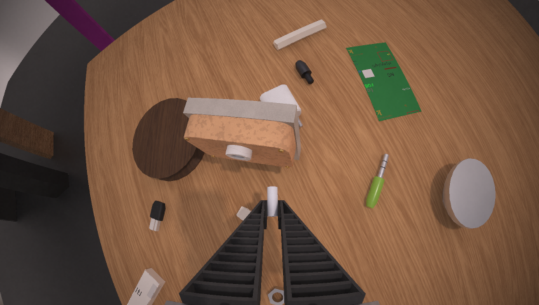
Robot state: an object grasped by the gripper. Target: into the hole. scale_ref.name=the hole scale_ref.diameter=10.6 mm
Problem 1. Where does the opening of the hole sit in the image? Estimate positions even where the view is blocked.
[238, 157]

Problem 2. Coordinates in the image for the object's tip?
[272, 187]

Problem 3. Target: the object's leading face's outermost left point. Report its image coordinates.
[267, 187]

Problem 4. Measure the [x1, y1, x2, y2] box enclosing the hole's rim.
[231, 155, 244, 159]

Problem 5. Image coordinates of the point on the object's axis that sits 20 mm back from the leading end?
[272, 213]

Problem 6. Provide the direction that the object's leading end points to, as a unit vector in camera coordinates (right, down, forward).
[-0.01, -0.95, 0.32]

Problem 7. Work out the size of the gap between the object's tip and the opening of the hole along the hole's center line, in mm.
17 mm

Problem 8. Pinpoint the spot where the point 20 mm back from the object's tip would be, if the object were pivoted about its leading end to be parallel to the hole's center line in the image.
[267, 212]

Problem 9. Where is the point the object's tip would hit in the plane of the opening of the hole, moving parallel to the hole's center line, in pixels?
[276, 165]

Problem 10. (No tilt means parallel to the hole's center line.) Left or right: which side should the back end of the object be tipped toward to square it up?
Left

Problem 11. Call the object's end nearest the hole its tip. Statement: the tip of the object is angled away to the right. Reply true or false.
false

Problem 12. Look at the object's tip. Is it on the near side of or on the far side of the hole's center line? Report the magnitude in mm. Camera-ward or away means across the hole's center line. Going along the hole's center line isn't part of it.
Hard to tell from this view: probably between 1 mm to the far side and 17 mm to the far side. A closer look or another angle would help.

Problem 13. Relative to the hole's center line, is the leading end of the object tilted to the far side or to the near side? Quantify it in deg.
Far side, 7.5 degrees

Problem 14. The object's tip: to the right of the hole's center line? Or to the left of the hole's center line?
Right

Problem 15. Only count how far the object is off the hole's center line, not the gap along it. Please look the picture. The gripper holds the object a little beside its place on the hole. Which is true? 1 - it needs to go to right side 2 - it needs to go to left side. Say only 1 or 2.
2
